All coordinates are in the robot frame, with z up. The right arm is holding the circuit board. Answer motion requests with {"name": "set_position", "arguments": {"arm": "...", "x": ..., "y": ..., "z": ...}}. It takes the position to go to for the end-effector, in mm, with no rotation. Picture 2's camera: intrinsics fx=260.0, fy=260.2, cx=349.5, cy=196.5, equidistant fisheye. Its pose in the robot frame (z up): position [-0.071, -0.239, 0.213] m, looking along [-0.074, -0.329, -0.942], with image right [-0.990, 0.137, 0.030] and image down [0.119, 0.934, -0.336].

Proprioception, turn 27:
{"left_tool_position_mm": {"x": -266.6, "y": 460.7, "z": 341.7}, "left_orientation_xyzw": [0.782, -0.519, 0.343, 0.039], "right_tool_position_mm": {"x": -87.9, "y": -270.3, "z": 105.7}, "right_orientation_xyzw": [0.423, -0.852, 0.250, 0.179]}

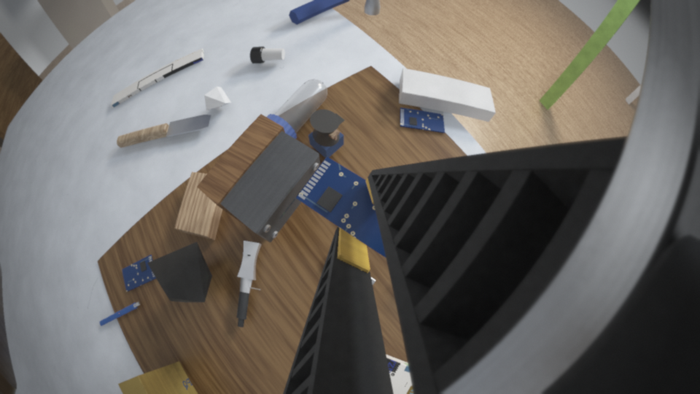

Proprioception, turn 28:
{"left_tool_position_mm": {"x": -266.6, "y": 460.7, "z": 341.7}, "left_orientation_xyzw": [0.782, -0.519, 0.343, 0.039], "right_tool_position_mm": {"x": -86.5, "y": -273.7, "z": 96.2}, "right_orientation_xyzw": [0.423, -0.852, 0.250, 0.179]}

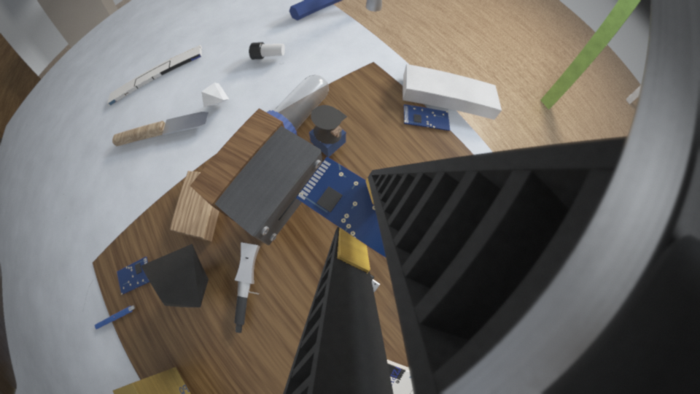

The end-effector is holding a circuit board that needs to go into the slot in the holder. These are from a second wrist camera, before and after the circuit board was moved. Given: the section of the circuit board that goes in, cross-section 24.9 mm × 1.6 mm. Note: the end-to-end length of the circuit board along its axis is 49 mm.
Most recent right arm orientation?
[0.423, -0.852, 0.250, 0.179]
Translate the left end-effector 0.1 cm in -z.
{"name": "set_position", "arguments": {"arm": "left", "x": -266.6, "y": 460.7, "z": 340.7}}
